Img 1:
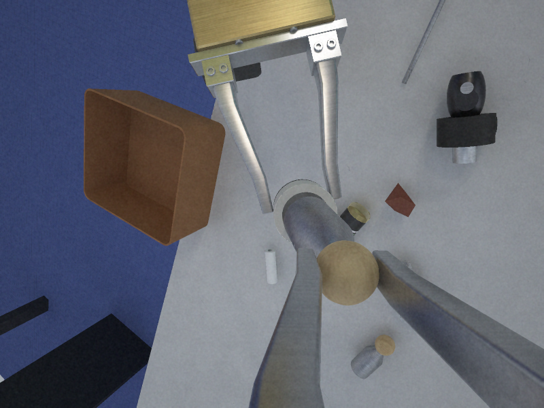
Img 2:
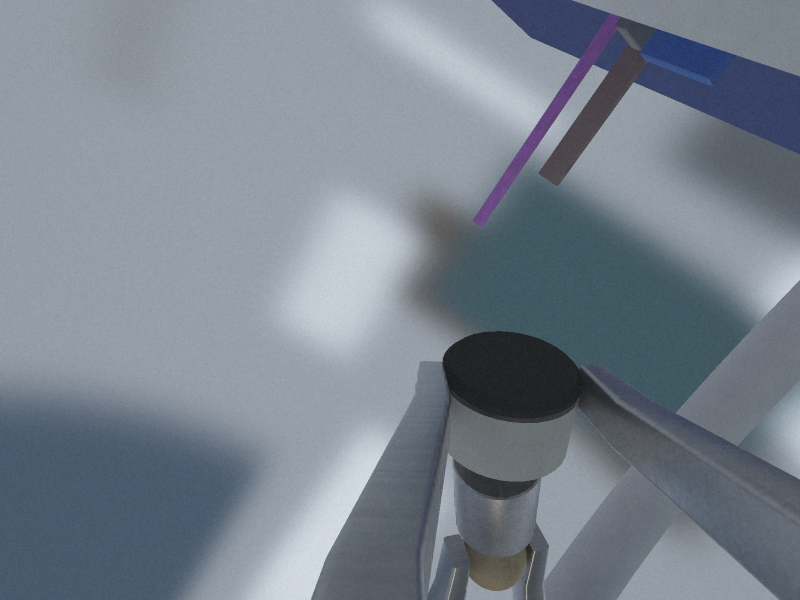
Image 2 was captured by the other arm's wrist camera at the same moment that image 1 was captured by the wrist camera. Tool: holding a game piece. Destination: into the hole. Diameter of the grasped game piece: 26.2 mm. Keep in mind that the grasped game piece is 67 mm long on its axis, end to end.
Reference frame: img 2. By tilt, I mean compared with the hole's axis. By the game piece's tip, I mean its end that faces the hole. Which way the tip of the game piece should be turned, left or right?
It should be turned to the right.
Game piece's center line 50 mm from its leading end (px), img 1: [340, 265]
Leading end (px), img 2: [496, 458]
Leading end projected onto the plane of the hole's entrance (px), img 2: [500, 432]
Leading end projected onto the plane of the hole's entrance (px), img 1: [305, 215]
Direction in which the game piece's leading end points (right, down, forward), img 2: [-0.10, -0.81, -0.57]
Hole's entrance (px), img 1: [305, 215]
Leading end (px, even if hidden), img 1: [307, 219]

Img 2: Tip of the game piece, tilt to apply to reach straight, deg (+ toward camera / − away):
-11°
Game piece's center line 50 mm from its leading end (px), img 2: [493, 545]
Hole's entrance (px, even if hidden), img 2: [500, 432]
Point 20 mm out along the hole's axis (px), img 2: [493, 483]
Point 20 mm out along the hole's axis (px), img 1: [310, 224]
